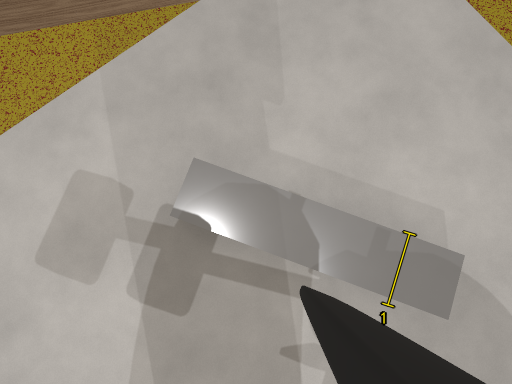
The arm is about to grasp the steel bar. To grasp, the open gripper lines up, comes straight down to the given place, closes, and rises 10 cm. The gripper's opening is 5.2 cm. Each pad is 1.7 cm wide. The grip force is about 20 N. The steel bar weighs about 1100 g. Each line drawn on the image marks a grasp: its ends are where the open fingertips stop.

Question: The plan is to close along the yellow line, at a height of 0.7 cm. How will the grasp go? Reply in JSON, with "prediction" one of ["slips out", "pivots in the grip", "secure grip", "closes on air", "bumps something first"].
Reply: {"prediction": "pivots in the grip"}
